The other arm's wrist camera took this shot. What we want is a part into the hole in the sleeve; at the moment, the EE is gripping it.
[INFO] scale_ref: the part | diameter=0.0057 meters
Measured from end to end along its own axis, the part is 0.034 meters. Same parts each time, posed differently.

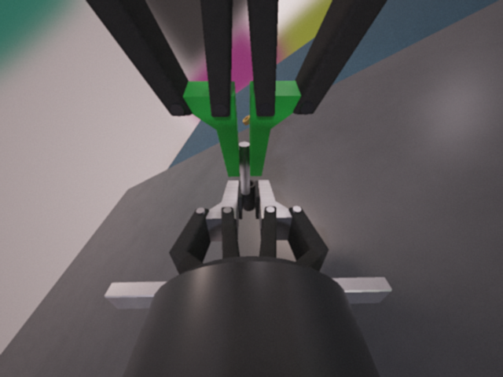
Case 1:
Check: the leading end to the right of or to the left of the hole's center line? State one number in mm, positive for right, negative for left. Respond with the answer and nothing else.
-2.2
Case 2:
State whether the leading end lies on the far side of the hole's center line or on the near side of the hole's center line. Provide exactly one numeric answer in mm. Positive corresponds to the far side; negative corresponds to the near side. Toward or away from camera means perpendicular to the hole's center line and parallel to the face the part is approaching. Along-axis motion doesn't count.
-10.6
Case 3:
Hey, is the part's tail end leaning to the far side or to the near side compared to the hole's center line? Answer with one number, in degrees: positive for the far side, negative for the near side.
0

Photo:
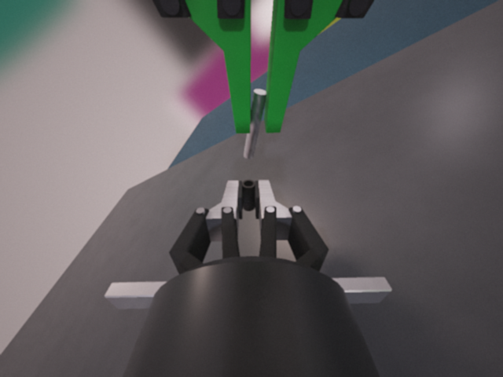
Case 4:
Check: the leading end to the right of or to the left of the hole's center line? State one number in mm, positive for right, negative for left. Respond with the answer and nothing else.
0.2
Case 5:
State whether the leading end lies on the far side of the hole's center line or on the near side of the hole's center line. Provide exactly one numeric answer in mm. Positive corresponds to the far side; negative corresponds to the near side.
-10.6
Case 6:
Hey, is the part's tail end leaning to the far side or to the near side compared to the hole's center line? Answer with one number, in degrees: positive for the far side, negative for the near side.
-9
